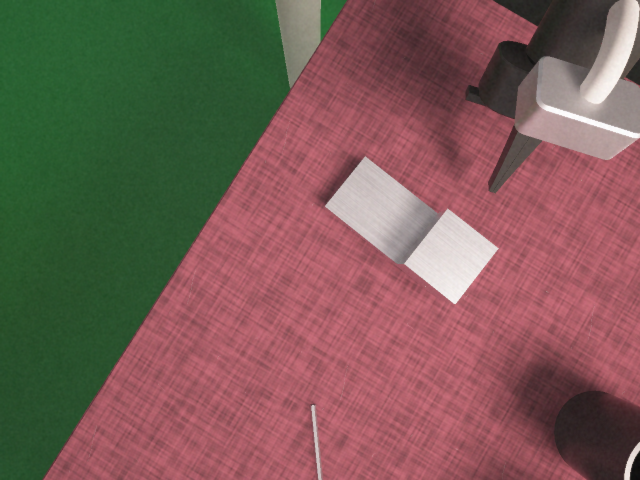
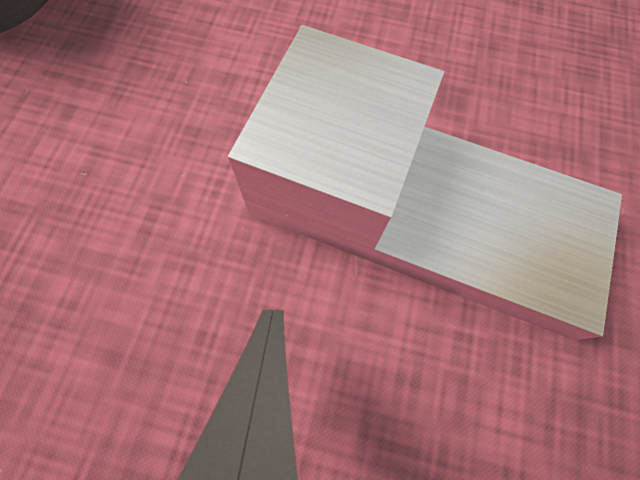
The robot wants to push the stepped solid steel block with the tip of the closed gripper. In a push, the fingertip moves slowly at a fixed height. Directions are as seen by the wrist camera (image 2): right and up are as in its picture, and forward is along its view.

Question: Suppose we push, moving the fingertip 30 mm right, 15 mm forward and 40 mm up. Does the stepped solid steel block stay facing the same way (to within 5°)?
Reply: Yes.
